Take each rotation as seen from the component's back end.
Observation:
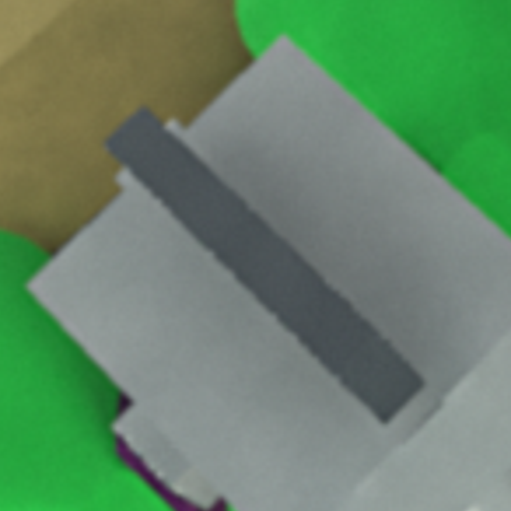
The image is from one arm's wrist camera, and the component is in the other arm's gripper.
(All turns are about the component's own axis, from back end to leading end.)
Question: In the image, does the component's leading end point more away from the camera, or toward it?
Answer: Toward
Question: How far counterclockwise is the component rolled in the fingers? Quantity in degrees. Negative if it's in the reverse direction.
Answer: -2
